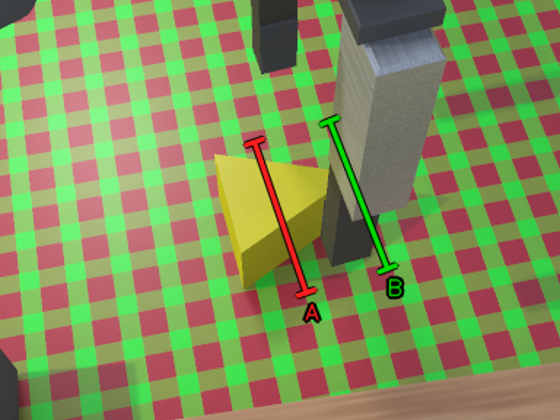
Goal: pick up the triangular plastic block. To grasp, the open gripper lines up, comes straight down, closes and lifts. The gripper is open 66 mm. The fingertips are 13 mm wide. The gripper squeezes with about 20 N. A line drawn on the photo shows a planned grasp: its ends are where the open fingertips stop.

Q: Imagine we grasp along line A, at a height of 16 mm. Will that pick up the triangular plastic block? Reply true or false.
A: true
